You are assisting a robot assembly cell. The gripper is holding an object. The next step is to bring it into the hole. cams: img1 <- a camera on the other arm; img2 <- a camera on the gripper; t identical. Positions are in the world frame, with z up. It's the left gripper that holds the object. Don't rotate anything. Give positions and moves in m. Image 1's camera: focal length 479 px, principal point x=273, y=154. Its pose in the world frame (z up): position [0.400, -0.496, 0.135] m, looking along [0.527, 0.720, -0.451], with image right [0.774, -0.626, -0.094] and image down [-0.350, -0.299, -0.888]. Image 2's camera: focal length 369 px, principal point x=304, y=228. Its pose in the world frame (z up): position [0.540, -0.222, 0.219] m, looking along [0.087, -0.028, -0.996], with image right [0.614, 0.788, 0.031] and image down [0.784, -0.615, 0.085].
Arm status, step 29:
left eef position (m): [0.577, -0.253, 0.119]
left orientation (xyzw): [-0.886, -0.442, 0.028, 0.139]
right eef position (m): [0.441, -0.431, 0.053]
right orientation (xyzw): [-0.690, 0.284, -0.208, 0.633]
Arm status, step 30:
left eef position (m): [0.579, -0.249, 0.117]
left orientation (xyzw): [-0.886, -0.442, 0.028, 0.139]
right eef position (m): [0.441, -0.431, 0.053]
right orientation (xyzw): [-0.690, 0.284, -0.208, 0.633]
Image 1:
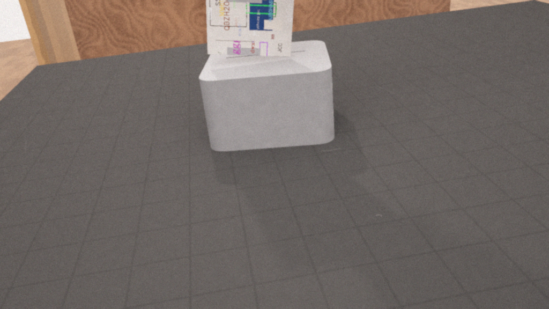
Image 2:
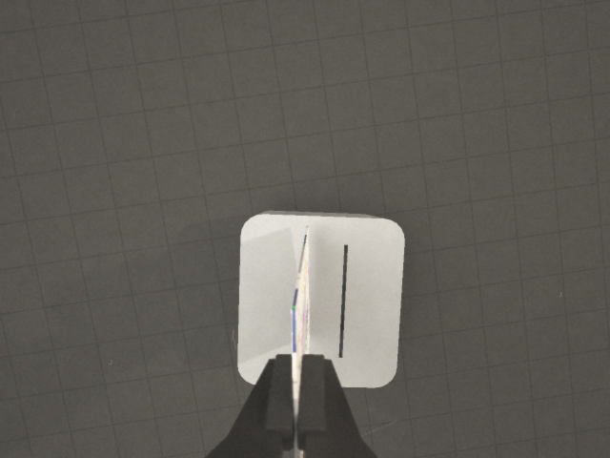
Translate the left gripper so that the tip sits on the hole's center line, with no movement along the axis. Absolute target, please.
[0.598, -0.242, 0.117]
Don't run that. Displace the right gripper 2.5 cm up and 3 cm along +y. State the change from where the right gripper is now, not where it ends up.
[0.000, 0.030, 0.025]
